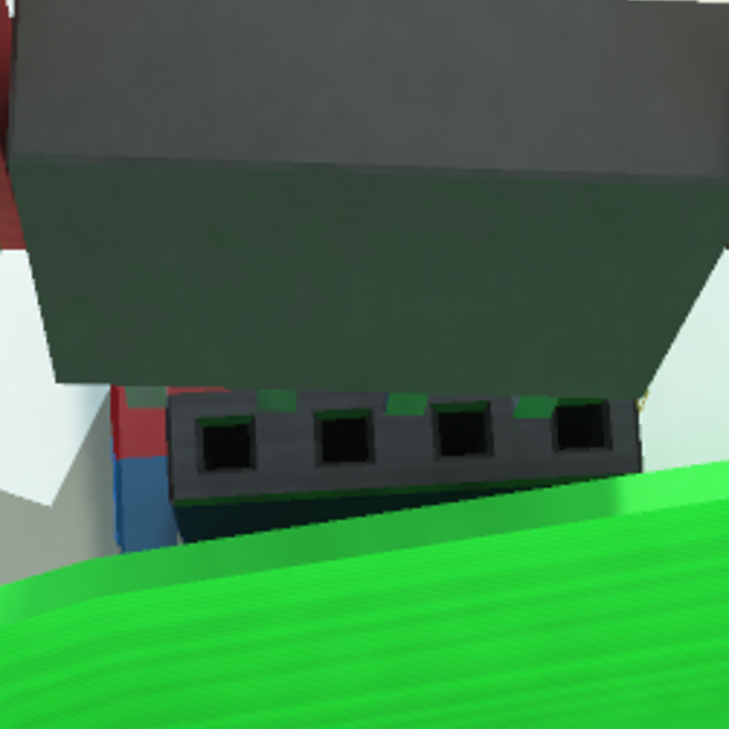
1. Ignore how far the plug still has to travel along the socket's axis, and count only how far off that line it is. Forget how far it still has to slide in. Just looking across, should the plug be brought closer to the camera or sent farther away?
farther away
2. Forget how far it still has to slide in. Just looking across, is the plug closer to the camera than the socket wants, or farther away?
closer
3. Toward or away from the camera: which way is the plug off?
Toward the camera
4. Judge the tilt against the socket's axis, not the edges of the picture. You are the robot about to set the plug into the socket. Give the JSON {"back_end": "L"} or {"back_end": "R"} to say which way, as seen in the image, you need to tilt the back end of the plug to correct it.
{"back_end": "L"}
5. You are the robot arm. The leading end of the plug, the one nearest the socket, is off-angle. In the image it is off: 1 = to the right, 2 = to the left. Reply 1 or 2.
2
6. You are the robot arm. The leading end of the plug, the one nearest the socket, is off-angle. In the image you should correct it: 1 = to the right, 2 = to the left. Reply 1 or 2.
1
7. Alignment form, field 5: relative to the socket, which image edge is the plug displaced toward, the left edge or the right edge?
Left edge
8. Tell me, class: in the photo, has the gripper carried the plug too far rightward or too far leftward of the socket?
It has carried it too far leftward.
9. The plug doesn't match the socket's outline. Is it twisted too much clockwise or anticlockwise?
clockwise
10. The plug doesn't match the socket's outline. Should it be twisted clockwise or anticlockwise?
anticlockwise
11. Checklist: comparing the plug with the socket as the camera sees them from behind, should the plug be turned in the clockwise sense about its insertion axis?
No
